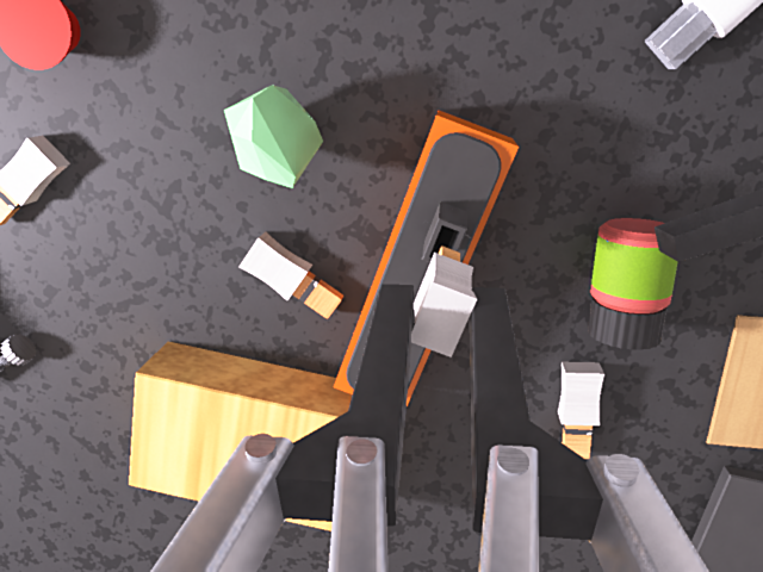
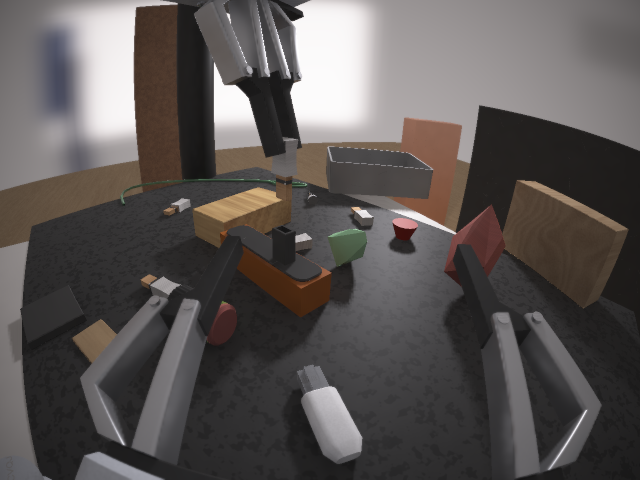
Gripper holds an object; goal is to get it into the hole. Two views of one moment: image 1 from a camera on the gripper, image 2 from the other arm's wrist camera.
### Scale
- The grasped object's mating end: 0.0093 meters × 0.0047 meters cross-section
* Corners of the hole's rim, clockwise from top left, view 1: (442, 224), (459, 231), (446, 263), (429, 256)
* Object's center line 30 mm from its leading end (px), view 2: (284, 149)
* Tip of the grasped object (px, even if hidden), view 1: (443, 265)
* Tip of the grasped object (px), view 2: (283, 198)
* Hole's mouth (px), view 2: (283, 229)
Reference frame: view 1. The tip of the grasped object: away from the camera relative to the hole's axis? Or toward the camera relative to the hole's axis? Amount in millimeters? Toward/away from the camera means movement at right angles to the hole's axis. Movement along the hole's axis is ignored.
0 mm
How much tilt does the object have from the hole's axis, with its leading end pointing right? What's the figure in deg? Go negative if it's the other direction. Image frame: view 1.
0
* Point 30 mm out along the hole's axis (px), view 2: (284, 183)
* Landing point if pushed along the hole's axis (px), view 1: (445, 243)
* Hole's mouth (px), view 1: (444, 244)
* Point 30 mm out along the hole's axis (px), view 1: (442, 278)
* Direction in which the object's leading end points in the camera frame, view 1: [0.10, -0.33, 0.94]
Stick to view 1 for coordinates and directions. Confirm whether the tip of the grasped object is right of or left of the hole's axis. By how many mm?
0 mm
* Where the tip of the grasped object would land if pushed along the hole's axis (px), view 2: (283, 229)
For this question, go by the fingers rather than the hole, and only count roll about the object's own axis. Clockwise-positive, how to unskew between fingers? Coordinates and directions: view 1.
-20°
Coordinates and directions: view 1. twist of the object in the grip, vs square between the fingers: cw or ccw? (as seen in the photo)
cw
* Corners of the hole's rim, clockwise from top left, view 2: (275, 227), (282, 225), (292, 230), (285, 233)
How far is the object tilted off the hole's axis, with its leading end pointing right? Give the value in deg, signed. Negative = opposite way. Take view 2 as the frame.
0
